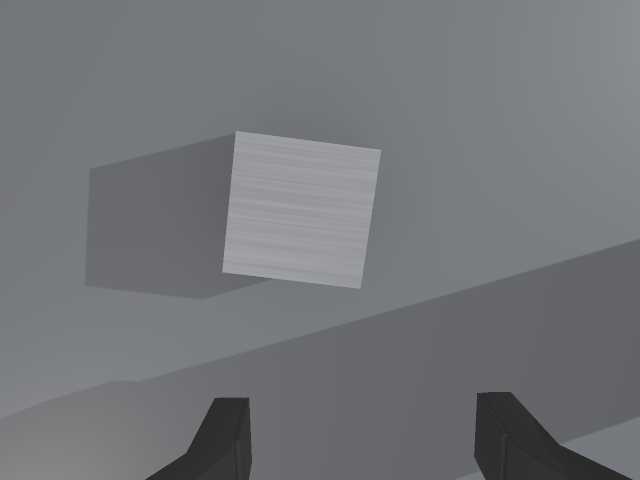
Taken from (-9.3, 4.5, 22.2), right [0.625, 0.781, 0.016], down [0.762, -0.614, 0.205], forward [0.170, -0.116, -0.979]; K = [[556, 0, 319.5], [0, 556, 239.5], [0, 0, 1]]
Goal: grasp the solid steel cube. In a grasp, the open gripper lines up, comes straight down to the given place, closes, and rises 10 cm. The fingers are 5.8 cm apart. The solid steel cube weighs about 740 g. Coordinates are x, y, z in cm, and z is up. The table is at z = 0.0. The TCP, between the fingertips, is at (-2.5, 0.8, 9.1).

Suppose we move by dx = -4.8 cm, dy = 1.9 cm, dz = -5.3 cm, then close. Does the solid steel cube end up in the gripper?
Yes

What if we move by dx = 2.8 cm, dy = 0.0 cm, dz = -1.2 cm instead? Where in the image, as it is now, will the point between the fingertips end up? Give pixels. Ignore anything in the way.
(419, 474)

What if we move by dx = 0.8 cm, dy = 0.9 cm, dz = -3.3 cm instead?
(393, 373)

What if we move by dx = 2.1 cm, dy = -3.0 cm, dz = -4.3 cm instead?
(320, 453)
